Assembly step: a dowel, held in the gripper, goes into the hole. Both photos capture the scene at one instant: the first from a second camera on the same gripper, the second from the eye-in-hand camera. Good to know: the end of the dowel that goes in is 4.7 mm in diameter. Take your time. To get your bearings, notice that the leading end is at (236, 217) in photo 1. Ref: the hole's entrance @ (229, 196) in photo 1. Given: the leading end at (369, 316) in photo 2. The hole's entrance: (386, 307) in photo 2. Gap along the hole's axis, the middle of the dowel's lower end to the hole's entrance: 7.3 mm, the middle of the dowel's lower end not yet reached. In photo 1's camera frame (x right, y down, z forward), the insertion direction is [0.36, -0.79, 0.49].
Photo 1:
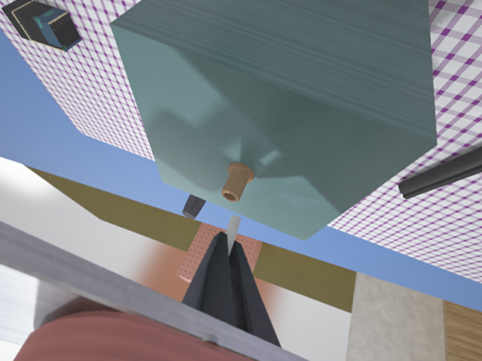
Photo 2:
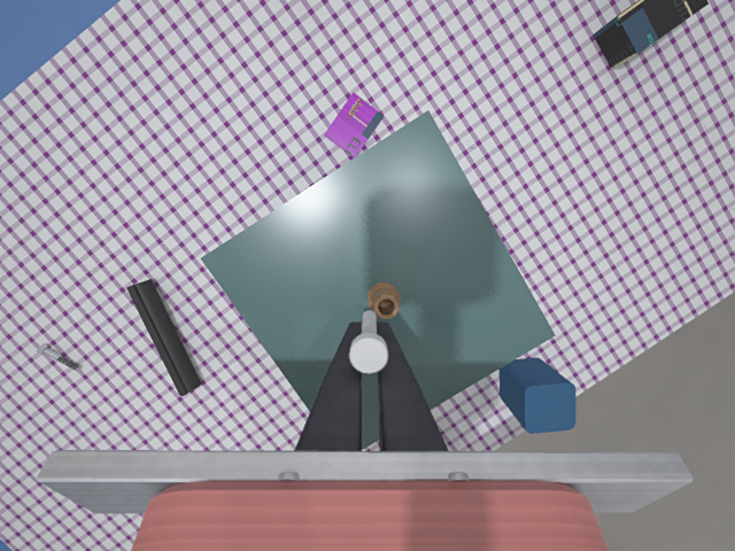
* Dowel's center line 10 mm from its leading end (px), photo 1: (229, 238)
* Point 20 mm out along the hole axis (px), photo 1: (211, 236)
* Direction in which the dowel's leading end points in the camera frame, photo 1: [0.29, -0.80, 0.53]
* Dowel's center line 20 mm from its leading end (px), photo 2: (368, 339)
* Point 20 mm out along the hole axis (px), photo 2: (391, 322)
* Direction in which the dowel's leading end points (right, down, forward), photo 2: [0.01, -0.22, 0.97]
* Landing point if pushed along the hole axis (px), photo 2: (368, 311)
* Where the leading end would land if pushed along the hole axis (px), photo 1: (242, 204)
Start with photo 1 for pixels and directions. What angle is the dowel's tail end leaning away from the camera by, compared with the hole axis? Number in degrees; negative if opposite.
-2
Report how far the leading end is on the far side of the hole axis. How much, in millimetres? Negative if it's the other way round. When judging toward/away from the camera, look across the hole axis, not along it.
2
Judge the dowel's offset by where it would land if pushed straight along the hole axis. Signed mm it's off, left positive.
-6 mm
